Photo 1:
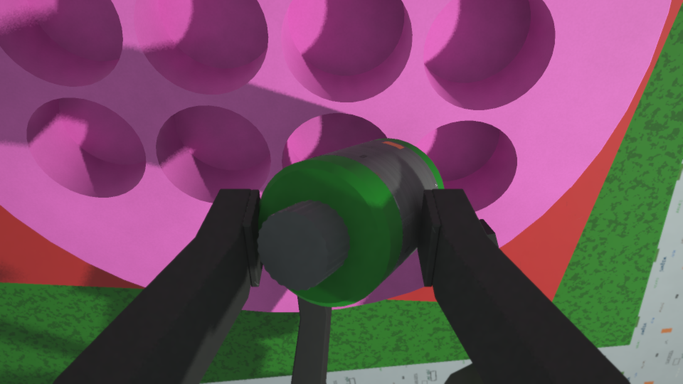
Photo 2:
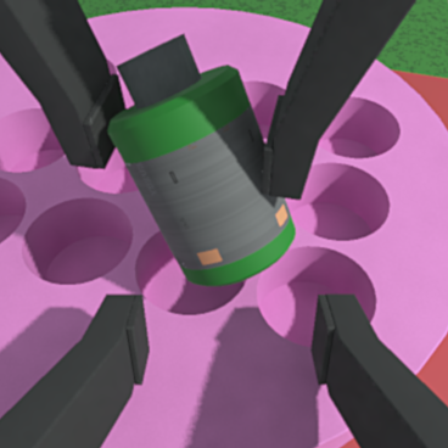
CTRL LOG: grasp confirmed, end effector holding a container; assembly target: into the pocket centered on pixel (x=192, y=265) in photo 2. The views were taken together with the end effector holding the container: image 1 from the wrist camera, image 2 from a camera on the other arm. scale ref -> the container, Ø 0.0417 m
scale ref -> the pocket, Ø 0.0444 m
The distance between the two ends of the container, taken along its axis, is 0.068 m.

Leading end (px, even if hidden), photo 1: (390, 193)
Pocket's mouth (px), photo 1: (338, 164)
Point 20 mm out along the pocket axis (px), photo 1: (337, 193)
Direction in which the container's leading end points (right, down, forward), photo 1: [0.45, -0.20, 0.87]
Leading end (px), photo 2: (240, 253)
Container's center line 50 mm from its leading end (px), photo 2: (178, 114)
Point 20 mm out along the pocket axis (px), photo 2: (187, 232)
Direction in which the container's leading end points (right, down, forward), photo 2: [0.38, 0.78, 0.50]
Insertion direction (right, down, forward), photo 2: [0.01, 0.52, 0.86]
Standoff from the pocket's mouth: 16 mm
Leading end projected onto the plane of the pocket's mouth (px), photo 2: (240, 279)
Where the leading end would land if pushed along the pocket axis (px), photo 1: (387, 170)

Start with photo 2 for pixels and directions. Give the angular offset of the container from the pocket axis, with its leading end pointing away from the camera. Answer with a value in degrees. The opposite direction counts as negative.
-28

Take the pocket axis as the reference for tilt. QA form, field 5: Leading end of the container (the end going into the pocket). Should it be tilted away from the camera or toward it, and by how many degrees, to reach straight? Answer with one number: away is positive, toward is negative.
28°

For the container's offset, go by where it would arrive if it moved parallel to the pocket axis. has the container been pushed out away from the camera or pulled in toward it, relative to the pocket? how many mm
pulled in toward the camera, 8 mm

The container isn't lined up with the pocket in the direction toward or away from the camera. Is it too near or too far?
Too near

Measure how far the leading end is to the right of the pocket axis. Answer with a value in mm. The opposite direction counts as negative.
18

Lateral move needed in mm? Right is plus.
-18 mm

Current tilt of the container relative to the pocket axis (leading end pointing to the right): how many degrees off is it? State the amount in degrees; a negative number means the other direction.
20
